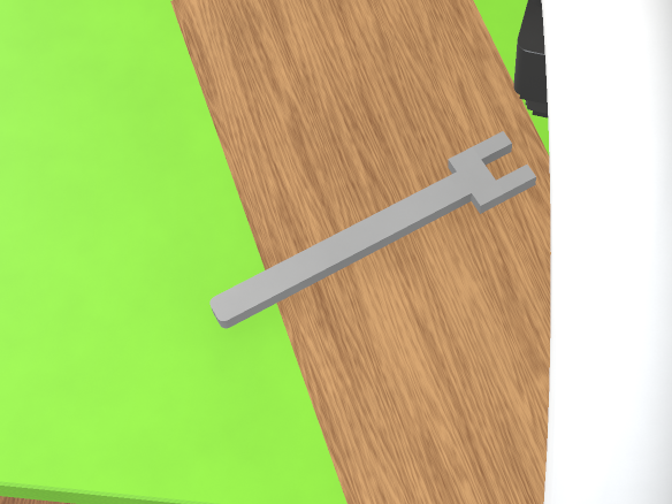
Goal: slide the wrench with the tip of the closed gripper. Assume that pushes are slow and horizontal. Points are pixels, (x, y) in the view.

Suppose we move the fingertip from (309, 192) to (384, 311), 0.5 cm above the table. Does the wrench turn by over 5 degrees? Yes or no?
Yes
